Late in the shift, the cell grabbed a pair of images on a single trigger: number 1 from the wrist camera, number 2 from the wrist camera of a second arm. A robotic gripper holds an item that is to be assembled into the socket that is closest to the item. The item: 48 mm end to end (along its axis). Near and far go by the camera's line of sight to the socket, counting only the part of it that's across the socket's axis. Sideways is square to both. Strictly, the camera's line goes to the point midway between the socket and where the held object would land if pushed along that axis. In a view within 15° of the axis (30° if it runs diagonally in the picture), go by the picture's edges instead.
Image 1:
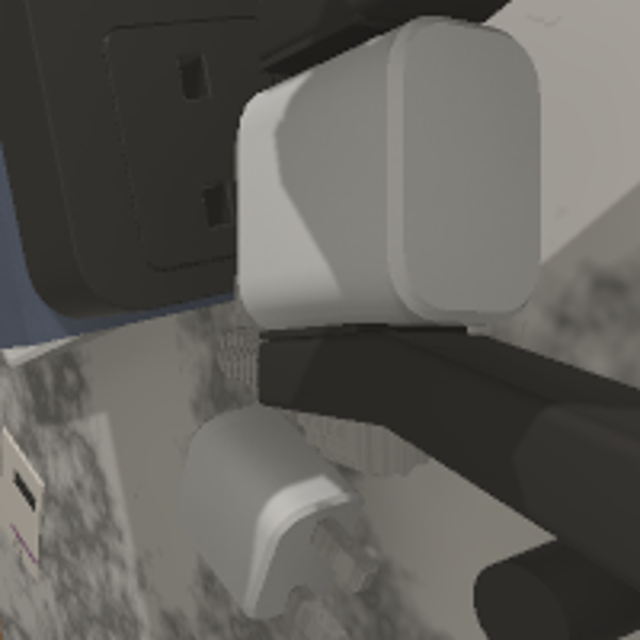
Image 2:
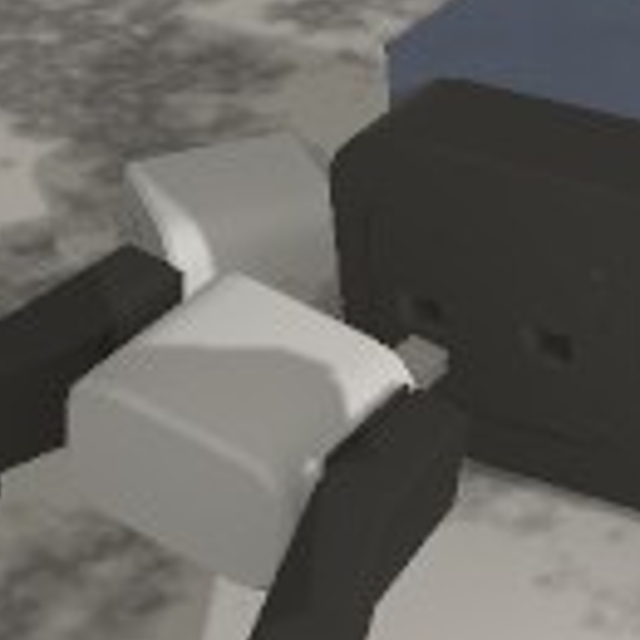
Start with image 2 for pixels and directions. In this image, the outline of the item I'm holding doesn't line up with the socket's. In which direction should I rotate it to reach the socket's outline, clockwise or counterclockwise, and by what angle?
Counterclockwise, 13°.

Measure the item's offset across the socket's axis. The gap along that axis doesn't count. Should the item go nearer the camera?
Yes

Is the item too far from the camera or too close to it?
Too far from the camera, by 10 mm.

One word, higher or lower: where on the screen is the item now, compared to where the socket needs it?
higher
